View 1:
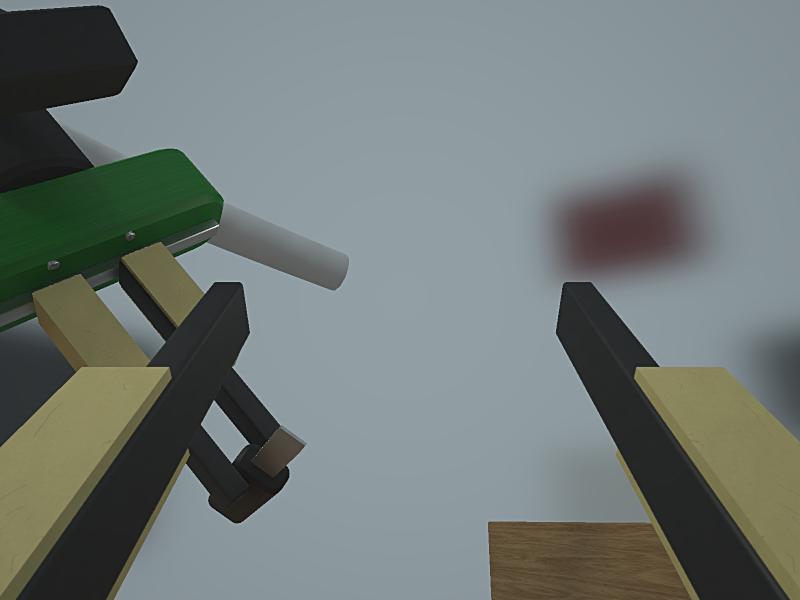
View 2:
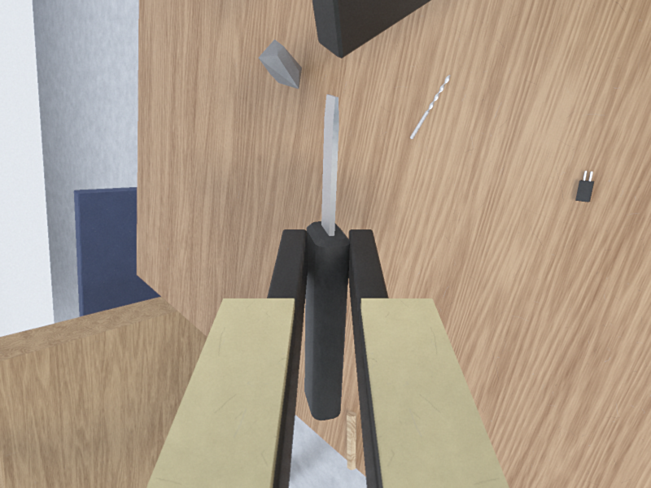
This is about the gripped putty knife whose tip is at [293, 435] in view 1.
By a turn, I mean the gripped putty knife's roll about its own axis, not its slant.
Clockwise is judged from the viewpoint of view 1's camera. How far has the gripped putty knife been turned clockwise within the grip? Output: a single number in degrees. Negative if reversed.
-15
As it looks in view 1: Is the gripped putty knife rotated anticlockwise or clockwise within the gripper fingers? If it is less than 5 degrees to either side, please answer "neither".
Anticlockwise
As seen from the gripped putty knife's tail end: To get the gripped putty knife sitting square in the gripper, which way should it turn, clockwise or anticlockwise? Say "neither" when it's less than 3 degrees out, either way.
Anticlockwise
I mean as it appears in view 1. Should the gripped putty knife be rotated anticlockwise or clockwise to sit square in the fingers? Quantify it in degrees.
Clockwise, 15 degrees
